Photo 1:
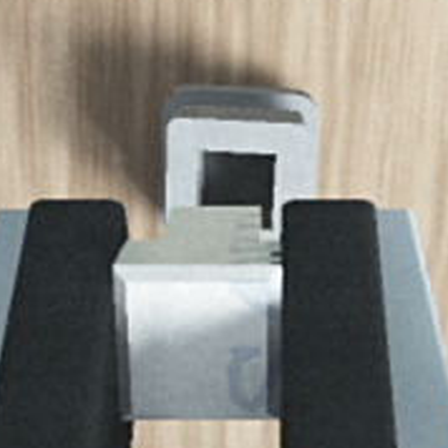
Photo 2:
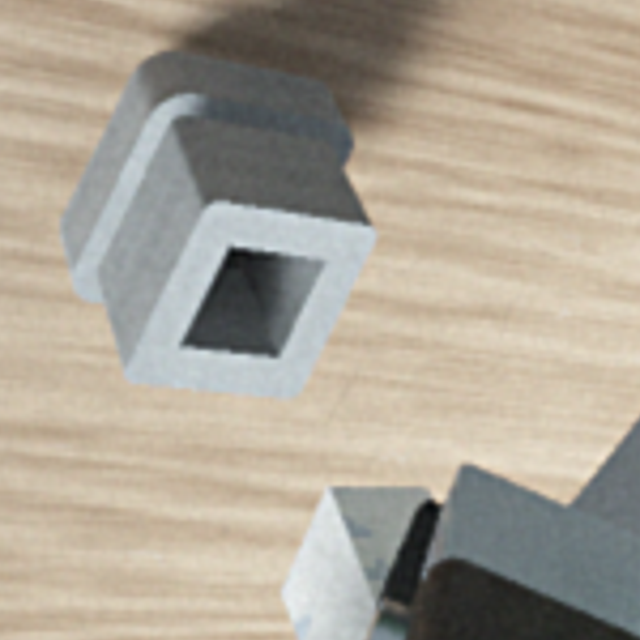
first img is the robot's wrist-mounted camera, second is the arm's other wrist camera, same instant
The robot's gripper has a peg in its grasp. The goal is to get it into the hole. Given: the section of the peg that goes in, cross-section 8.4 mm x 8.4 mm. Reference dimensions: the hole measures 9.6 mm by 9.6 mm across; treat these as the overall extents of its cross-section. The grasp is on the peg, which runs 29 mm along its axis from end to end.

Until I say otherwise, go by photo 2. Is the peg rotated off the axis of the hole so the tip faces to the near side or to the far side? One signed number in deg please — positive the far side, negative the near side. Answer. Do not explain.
0

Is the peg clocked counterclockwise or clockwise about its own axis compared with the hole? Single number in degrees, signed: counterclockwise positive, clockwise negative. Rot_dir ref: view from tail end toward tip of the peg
3

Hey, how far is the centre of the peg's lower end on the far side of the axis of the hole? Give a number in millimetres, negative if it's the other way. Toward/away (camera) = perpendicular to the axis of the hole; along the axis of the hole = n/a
-0.8

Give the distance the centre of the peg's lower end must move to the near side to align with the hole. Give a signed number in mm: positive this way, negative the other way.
-0.8
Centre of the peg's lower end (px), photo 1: (216, 249)
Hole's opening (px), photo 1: (235, 190)
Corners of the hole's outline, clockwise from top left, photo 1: (197, 149), (276, 153), (272, 231), (195, 227)
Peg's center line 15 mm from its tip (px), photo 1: (208, 292)
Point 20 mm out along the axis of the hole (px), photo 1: (230, 227)
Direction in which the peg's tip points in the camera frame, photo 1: [0.00, -0.31, 0.95]
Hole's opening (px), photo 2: (254, 302)
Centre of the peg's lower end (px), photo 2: (356, 538)
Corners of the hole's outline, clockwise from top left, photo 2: (228, 245), (327, 260), (279, 358), (178, 347)
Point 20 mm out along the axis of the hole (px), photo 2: (318, 465)
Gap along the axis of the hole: 28.8 mm
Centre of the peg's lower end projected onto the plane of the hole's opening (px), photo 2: (258, 292)
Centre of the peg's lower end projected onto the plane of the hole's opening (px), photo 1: (227, 191)
